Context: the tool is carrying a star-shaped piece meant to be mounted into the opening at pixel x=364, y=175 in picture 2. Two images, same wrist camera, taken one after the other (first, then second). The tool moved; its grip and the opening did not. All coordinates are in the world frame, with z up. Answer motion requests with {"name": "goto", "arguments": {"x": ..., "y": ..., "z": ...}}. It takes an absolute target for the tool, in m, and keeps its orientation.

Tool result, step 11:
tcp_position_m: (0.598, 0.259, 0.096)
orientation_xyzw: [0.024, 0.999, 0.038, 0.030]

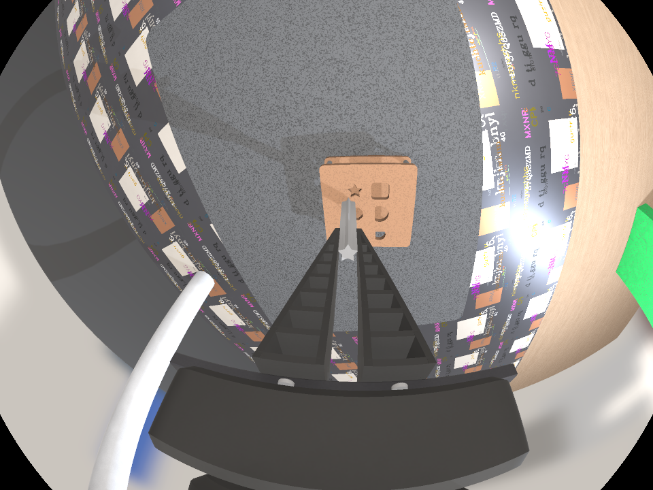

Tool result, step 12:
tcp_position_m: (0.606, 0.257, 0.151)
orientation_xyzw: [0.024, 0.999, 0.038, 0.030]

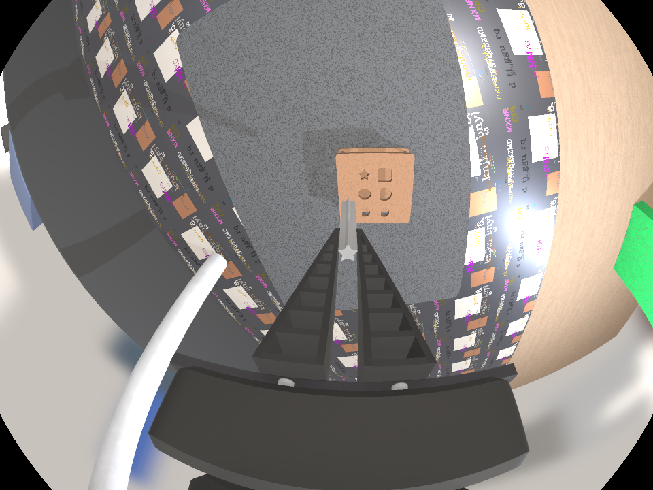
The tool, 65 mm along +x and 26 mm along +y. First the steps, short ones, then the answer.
Now at (0.606, 0.257, 0.151)
Move by (0.065, 0.026, 0.000)
x: 0.606 + 0.065 = 0.671
y: 0.257 + 0.026 = 0.283
z: 0.151 + 0.000 = 0.151
Answer: {"name": "goto", "arguments": {"x": 0.671, "y": 0.283, "z": 0.151}}

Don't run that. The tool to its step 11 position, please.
{"name": "goto", "arguments": {"x": 0.598, "y": 0.259, "z": 0.096}}
